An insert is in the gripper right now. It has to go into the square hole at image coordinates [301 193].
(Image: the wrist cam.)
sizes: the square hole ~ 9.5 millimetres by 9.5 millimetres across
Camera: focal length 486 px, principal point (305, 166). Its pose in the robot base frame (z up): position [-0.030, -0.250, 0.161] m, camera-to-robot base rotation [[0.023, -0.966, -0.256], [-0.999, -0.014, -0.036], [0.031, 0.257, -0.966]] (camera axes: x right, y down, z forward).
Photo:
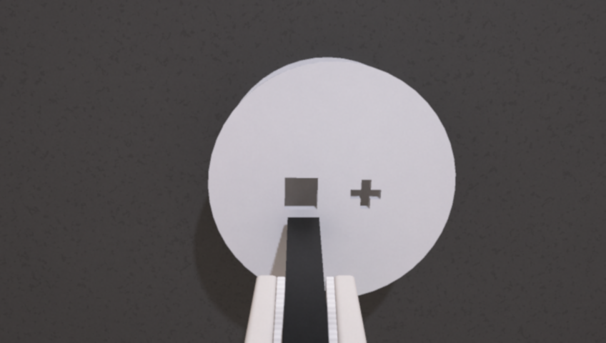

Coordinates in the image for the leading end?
(303, 230)
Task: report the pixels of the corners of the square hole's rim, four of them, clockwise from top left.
(284, 177), (318, 178), (317, 209), (284, 209)
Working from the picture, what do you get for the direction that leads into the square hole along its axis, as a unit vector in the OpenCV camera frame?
[-0.03, -0.26, 0.97]
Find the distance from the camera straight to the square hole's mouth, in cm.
14.0 cm
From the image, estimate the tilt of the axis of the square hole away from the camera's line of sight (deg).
18 degrees
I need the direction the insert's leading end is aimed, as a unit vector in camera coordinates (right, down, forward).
[-0.02, -0.43, 0.90]
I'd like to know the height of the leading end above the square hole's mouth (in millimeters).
2.0 mm
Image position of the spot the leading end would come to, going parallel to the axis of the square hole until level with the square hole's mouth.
(303, 227)
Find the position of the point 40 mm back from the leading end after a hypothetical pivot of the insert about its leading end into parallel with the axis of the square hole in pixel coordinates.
(308, 303)
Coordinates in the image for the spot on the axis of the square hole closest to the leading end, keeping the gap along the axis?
(301, 195)
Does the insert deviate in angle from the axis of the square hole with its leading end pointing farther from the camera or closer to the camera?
Closer
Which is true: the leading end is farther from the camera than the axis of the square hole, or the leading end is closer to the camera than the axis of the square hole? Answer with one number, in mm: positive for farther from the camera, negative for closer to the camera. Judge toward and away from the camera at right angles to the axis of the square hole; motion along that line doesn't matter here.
10.4
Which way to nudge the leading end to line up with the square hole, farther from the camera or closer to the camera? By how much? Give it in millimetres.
Closer, 10.4 mm
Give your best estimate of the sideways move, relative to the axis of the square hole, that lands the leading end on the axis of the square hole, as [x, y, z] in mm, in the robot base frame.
[10.4, 0.8, 0.0]
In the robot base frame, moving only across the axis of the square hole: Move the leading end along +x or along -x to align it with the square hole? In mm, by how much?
+x, 10.4 mm
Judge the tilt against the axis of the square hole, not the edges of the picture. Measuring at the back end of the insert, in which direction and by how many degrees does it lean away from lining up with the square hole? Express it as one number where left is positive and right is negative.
+2°
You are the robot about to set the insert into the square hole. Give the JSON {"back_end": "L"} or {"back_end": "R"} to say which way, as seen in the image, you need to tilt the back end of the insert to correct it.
{"back_end": "R"}
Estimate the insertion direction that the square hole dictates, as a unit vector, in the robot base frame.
[0.00, 0.00, -1.00]
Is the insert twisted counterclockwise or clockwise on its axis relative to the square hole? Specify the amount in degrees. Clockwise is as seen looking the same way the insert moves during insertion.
Counterclockwise, 1 degree
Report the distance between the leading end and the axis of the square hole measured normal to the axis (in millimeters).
10.4 mm
